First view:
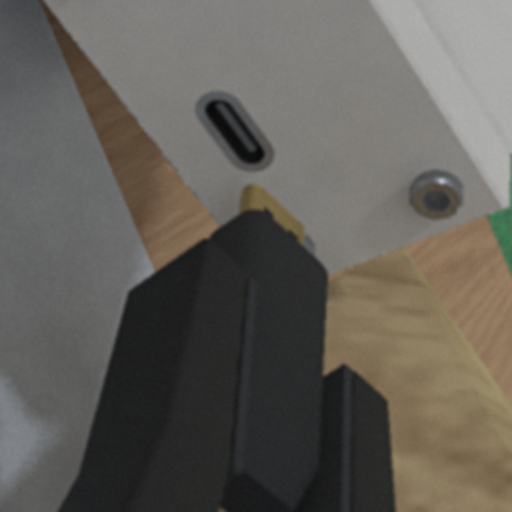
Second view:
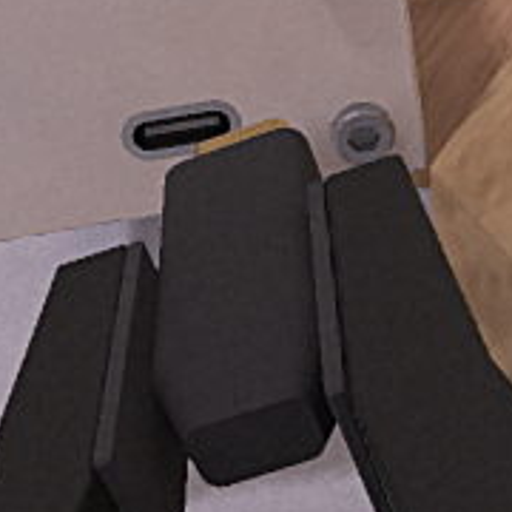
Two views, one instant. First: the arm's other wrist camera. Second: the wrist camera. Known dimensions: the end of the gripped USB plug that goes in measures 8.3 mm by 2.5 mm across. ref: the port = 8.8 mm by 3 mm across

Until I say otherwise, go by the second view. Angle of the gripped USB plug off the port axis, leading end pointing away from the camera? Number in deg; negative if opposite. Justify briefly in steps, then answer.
If it were straight, the gripped USB plug would be seen about 30° from end-on
It's seen about 26° from end-on
Its tail end leans 30 - 26 = 4° towards the camera, so its leading end points away from the camera
Answer: +4

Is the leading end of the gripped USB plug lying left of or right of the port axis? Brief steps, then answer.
Leading end at [242, 141], port at [181, 130]
Gap along the axis ≈ 7.5 mm
Pushed straight in, it lands at [239, 99]
Its miss has a component of 58.9 px right
Scale that way ≈ 11.36 px/mm
Offset = 58.9 / 11.36 = 5.2 mm
Answer: right

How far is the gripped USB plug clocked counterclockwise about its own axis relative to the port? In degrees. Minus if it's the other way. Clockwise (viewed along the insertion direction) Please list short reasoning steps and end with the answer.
Across its leading end, its midline runs from [196, 157] to [288, 125]
Matched to the port, that would run from [193, 149] to [291, 133]
So it's rolled about 10° counterclockwise
Answer: +10
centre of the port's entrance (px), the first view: [235, 132]
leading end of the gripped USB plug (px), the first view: [273, 210]
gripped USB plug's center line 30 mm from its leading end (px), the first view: [254, 421]
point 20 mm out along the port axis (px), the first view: [208, 261]
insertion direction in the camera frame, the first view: [0.09, -0.69, 0.71]
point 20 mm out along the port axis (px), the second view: [179, 258]
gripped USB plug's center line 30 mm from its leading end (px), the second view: [251, 348]
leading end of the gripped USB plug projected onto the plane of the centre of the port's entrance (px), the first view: [281, 164]

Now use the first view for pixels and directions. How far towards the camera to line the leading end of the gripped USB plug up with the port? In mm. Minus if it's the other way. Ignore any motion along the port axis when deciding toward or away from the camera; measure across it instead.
+2.9

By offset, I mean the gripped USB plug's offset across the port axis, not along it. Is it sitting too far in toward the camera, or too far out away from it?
Too far out away from it
